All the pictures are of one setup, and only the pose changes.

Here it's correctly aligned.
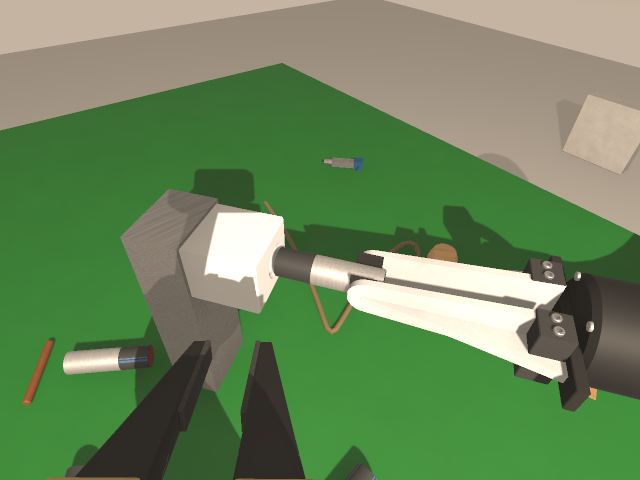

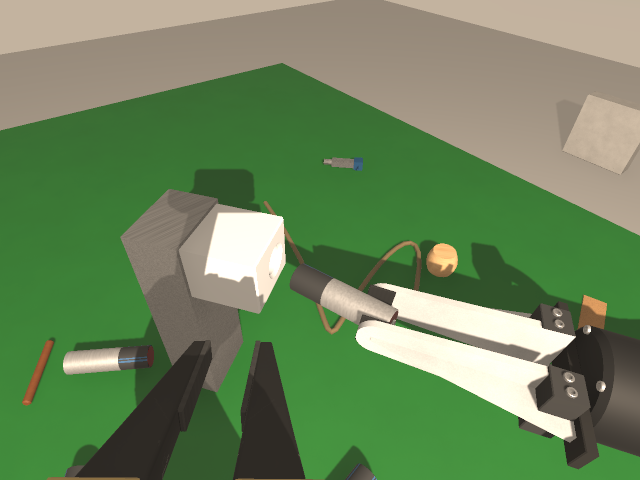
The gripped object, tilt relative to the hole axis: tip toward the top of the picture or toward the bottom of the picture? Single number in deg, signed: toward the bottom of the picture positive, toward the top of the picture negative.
-13

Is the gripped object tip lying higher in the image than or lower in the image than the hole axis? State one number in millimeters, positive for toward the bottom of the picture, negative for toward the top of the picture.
6.6

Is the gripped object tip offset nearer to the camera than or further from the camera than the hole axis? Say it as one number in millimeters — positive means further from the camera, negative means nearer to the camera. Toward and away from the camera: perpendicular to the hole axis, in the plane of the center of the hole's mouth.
8.1
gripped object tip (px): (297, 276)

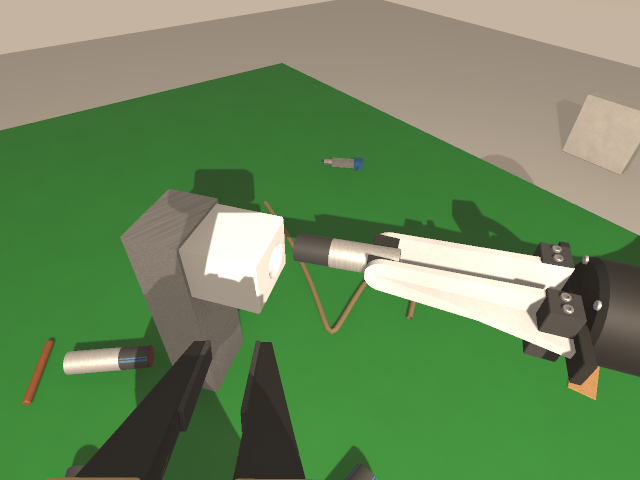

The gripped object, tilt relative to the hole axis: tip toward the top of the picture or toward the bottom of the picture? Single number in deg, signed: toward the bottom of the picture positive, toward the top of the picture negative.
3

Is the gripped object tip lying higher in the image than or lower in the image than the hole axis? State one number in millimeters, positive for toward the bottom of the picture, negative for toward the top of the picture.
-11.2

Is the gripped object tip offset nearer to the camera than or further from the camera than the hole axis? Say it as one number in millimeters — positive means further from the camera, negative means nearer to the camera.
11.0
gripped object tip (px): (296, 246)

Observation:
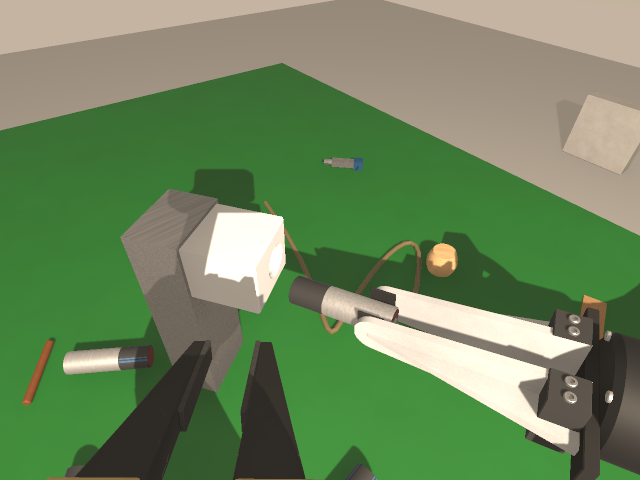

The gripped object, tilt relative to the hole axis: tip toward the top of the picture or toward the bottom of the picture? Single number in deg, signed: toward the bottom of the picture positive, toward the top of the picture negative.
-5

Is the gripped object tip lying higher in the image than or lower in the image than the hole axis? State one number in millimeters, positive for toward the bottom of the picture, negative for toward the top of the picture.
14.6

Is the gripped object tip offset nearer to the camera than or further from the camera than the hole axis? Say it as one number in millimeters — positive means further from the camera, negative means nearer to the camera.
11.6
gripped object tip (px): (295, 289)

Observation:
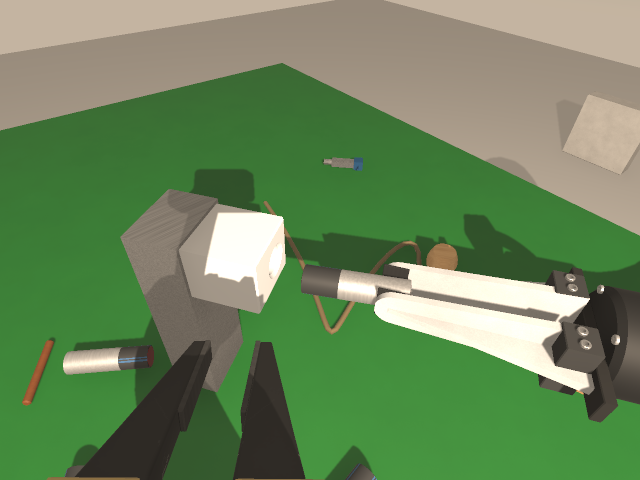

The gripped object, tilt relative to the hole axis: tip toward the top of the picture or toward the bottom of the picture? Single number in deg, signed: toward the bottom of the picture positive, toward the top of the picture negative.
4

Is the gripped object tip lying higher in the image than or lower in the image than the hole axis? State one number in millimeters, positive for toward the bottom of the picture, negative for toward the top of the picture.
6.9

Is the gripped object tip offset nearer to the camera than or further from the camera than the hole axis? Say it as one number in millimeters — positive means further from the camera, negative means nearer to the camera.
8.0
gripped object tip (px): (304, 278)

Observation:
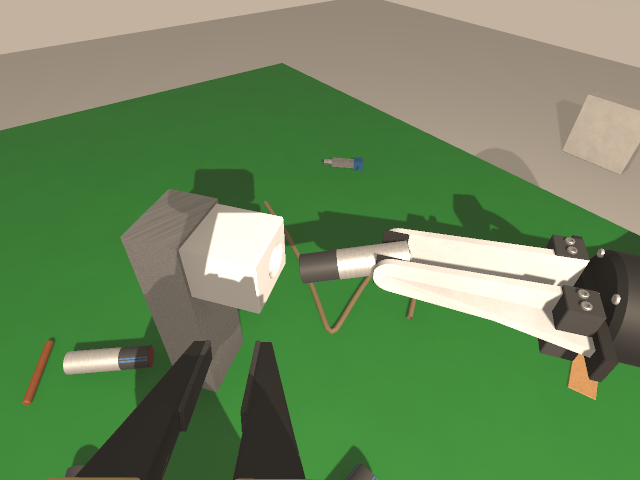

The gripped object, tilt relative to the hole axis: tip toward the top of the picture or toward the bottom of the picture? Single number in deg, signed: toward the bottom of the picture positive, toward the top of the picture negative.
20

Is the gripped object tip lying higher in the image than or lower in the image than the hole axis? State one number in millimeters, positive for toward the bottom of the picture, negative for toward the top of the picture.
1.6

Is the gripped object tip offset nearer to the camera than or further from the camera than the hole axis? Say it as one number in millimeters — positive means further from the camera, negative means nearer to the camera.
2.0
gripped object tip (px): (301, 269)

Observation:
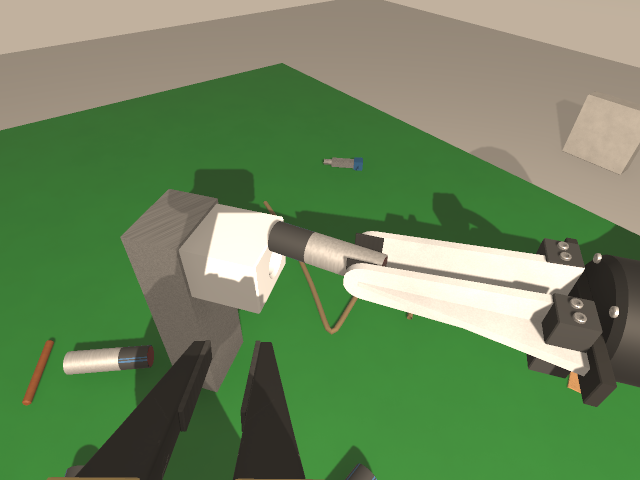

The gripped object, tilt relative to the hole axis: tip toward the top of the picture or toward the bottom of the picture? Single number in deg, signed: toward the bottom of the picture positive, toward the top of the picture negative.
-6

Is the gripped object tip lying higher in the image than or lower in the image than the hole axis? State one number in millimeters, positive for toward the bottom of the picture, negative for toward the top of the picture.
-14.2

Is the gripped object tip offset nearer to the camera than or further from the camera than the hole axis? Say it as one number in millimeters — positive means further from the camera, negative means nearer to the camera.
-15.9
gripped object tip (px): (275, 236)

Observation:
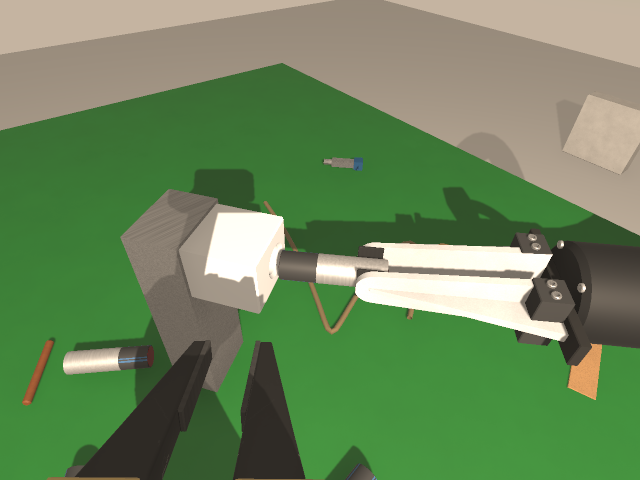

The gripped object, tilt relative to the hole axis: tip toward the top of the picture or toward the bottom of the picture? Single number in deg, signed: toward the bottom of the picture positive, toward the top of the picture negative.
7

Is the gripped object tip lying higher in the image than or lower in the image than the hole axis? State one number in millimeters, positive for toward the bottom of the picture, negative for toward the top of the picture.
1.7

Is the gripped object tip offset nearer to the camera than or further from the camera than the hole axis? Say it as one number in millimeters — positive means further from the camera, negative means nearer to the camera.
1.8
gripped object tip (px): (281, 264)
